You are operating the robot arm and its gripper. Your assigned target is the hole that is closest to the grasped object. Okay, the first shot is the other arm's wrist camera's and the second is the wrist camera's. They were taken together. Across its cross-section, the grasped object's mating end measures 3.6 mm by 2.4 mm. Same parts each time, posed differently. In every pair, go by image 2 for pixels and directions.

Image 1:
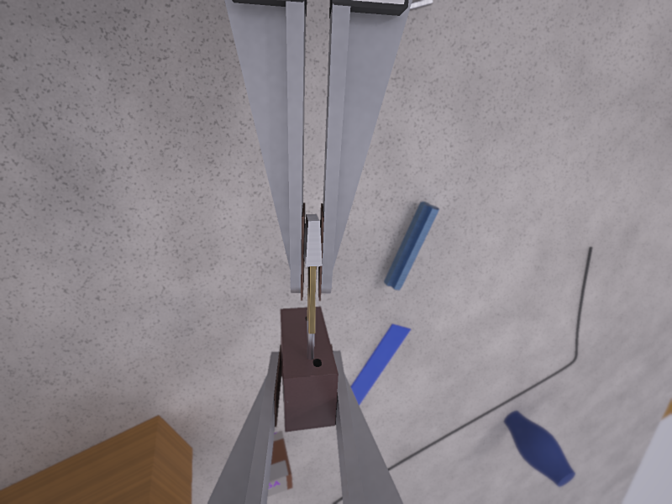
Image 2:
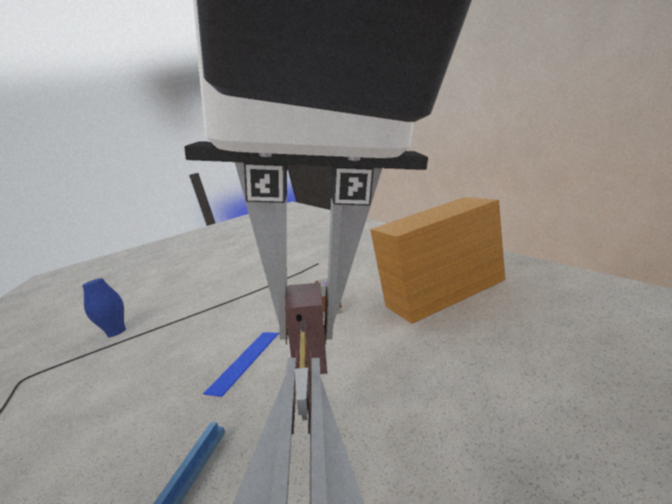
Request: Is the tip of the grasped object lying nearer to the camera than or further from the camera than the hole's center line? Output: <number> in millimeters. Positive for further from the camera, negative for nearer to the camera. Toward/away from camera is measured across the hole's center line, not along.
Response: 2.8
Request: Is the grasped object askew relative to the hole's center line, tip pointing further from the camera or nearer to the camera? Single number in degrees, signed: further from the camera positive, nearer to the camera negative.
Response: -0.9
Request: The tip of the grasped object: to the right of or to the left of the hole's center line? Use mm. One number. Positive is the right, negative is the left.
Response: 2.4

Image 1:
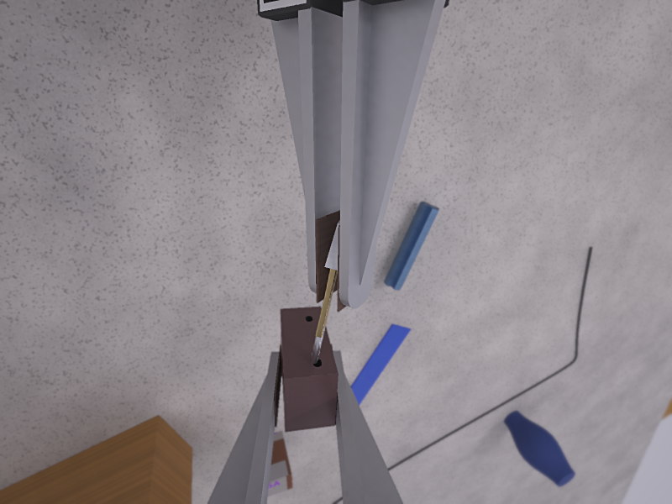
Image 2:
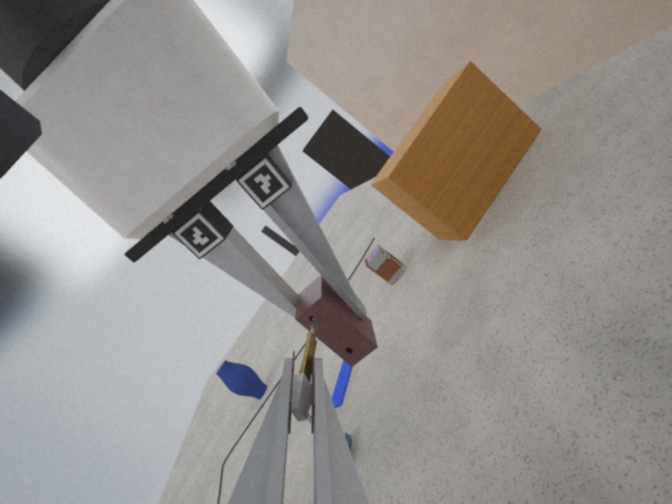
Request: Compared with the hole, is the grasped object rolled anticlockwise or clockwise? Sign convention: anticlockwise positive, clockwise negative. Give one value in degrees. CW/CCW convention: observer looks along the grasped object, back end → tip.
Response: -21.0
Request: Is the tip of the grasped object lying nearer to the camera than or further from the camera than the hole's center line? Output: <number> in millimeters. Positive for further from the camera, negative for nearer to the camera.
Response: -0.1
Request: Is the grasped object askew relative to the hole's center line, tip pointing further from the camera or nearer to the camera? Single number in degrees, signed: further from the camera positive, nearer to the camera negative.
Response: -6.9
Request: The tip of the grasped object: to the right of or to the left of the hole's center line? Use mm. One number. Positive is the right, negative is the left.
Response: 1.3

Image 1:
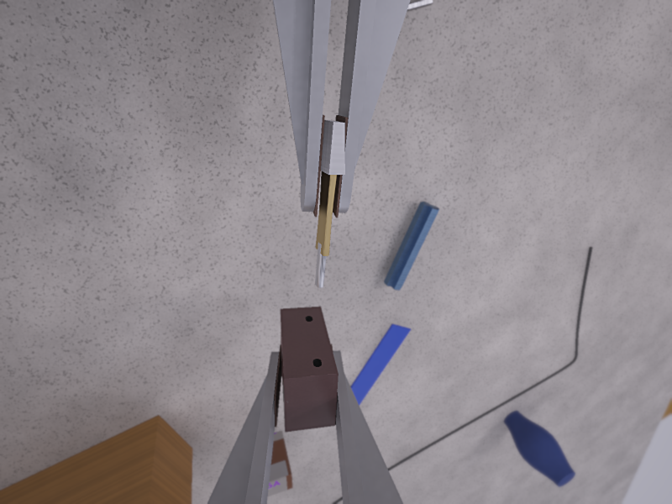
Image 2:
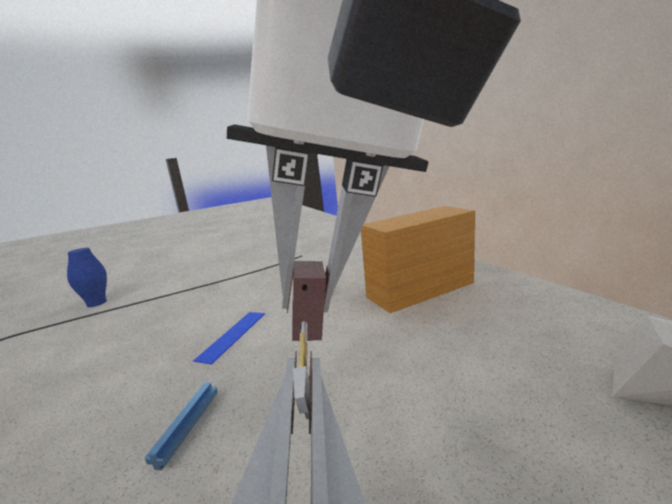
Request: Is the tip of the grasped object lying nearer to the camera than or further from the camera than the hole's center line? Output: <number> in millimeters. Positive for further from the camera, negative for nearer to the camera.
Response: 5.7
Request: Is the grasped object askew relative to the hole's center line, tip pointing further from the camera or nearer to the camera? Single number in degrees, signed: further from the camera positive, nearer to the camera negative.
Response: 0.7
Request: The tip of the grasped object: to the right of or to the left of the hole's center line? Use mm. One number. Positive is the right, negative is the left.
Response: -1.1
